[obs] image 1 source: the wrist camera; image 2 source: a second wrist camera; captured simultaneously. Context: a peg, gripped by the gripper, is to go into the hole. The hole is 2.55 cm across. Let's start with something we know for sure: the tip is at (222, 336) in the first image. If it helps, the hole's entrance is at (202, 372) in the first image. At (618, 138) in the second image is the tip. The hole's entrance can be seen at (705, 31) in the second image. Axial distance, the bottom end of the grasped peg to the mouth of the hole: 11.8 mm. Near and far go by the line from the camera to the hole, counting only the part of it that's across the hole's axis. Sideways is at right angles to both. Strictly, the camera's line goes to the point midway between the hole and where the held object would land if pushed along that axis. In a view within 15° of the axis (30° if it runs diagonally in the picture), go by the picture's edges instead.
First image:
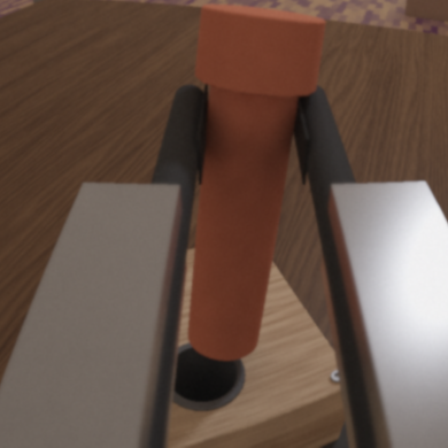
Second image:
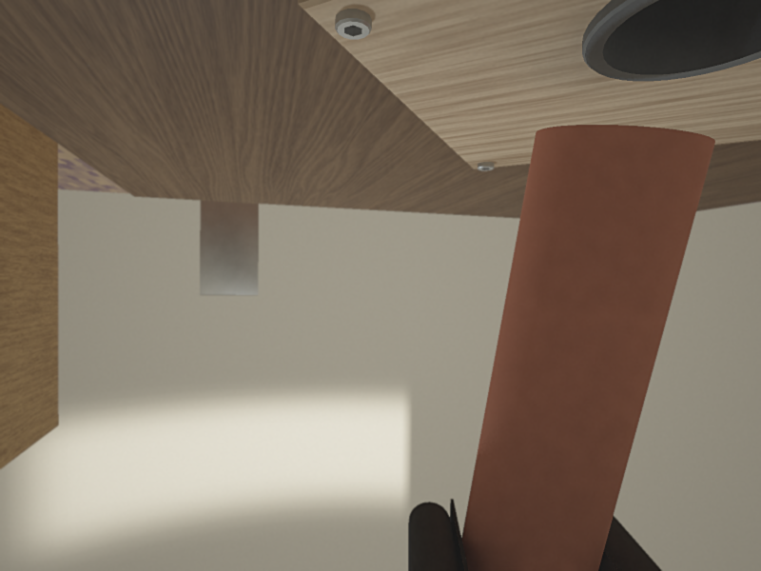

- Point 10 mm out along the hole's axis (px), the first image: (200, 358)
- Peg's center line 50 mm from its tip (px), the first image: (238, 215)
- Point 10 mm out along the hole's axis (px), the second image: (704, 104)
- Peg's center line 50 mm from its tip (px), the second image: (555, 420)
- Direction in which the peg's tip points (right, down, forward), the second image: [0.11, -0.97, -0.23]
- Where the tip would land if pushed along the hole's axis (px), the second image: (620, 63)
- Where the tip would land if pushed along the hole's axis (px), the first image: (223, 354)
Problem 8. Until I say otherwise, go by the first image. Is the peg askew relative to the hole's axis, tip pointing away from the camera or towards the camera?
Towards
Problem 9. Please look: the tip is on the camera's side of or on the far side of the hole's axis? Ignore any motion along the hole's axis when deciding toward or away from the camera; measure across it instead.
Far side
